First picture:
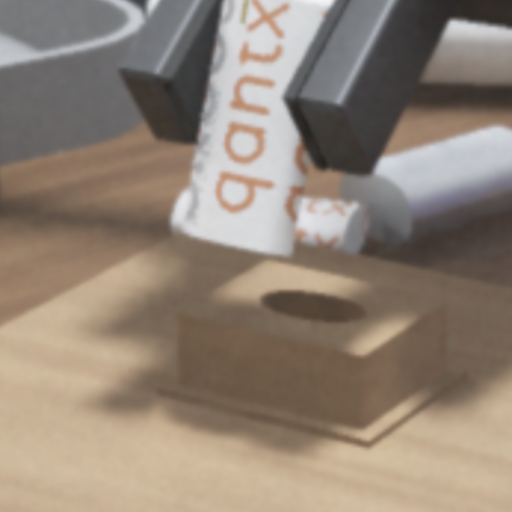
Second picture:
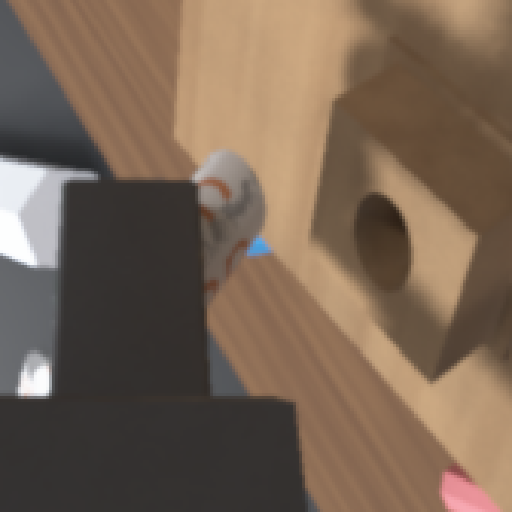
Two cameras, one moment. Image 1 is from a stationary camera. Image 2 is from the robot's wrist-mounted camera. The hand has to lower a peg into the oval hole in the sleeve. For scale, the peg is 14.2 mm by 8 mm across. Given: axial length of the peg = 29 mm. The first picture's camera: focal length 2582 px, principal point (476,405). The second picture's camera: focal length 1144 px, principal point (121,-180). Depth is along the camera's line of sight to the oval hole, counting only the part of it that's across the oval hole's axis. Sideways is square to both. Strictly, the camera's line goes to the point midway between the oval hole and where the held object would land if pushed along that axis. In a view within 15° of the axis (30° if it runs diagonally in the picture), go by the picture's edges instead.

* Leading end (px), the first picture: (236,243)
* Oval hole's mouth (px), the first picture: (313,306)
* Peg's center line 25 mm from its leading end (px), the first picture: (276,29)
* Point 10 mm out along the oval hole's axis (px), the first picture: (312,228)
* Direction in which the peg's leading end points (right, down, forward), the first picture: [-0.20, 0.97, 0.12]
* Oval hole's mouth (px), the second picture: (382,243)
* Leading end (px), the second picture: (233,196)
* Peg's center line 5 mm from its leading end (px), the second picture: (208,230)
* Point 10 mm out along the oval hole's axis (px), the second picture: (311,290)
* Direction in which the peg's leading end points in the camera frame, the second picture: [0.59, -0.47, 0.66]
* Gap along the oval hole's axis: 1.12 cm
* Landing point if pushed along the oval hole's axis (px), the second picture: (312,150)
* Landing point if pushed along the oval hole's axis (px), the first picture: (238,332)

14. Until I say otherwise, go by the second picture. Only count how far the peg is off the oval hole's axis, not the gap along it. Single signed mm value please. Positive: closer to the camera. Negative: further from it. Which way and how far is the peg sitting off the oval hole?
-2.2

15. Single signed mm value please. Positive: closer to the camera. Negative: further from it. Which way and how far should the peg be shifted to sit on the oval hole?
2.2

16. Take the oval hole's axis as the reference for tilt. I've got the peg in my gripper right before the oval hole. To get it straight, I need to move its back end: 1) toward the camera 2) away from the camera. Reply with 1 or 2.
2

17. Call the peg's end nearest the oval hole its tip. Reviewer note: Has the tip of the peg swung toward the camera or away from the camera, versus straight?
The tip has swung 8° away from the camera.

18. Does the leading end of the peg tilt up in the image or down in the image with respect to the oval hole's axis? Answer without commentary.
Up

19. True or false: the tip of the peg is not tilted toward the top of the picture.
False

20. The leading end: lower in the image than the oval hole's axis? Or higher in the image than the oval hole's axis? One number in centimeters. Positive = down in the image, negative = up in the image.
-1.17

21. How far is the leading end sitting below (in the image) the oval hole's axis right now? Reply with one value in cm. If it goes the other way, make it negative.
-1.17
